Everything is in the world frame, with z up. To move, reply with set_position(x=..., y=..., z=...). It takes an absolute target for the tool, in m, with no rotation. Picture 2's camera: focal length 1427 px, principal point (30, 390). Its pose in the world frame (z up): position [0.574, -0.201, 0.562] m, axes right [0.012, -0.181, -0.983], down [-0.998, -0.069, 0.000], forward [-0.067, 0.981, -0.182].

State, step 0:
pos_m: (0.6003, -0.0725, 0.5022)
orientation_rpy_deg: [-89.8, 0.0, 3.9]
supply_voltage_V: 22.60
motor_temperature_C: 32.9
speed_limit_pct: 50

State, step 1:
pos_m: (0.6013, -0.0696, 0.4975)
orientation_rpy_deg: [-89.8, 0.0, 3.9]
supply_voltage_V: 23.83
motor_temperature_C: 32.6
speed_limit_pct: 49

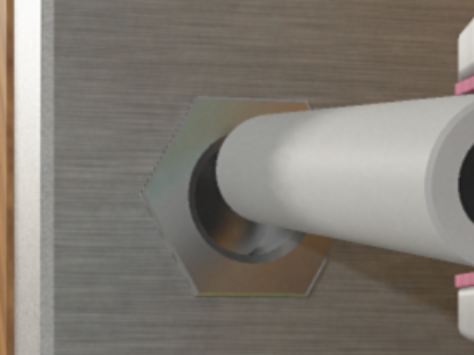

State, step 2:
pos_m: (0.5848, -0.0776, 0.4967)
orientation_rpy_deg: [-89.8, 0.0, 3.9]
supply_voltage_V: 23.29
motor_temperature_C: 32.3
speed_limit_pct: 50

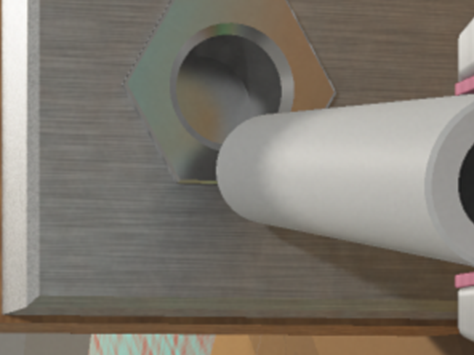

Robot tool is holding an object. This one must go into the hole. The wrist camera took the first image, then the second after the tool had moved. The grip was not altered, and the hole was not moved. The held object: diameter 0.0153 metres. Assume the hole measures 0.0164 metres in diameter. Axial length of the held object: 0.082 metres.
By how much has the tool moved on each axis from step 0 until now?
(-0.0155, -0.0051, -0.0055)
